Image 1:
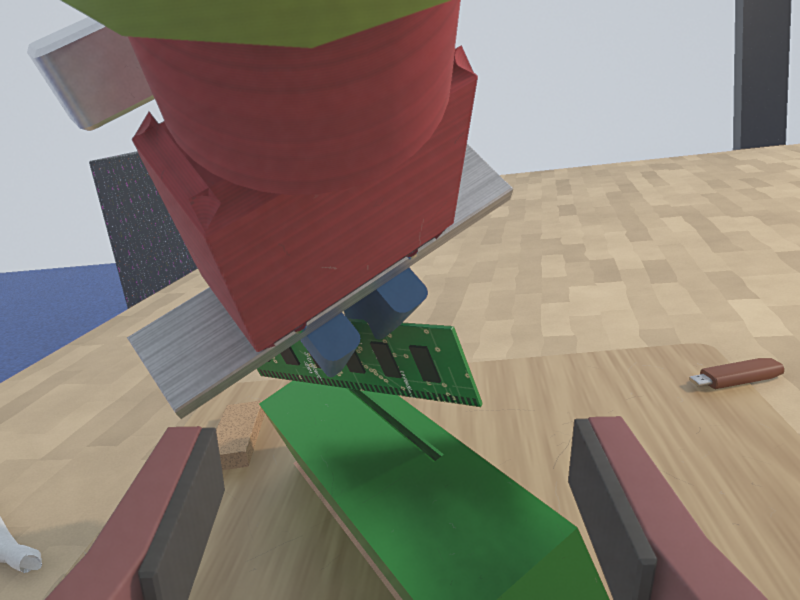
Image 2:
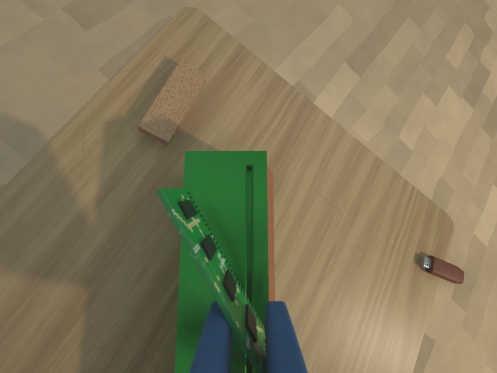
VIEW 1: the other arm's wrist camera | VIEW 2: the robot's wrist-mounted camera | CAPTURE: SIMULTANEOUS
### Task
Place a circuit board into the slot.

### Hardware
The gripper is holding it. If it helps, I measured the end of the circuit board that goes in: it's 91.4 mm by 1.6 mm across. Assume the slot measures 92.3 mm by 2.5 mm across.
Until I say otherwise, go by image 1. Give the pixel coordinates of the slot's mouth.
(373, 404)
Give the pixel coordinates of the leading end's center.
(360, 388)
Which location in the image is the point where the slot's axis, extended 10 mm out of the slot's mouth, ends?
(360, 382)
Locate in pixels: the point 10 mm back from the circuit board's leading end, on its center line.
(349, 367)
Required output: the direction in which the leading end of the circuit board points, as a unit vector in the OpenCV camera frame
[0.32, 0.77, 0.55]
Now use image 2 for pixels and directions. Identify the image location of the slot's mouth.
(249, 266)
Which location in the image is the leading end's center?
(242, 291)
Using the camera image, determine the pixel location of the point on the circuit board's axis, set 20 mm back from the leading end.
(240, 316)
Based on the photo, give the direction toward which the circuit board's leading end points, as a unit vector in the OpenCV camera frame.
[0.00, 0.01, 1.00]
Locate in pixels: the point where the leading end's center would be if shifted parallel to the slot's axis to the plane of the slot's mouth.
(242, 285)
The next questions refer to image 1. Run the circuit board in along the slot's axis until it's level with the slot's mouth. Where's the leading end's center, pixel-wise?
(376, 417)
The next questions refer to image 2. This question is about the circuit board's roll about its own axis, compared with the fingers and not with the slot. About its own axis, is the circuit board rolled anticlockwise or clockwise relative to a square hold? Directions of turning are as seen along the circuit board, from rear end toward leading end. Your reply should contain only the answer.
Anticlockwise
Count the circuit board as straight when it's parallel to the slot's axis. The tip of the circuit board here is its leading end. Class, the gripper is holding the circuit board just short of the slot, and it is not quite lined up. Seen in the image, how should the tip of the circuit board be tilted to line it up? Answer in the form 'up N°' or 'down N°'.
down 10°
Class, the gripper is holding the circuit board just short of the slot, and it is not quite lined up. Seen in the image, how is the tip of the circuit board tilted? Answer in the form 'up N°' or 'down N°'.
up 10°
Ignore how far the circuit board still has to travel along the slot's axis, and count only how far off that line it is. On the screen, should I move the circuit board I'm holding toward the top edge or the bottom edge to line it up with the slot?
top
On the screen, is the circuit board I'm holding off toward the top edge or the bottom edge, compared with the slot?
bottom
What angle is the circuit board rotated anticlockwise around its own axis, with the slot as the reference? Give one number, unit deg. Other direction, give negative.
+29
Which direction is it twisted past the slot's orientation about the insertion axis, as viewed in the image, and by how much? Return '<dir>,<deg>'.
counterclockwise,29
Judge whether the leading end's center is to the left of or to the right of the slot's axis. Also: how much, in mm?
Left, 3 mm
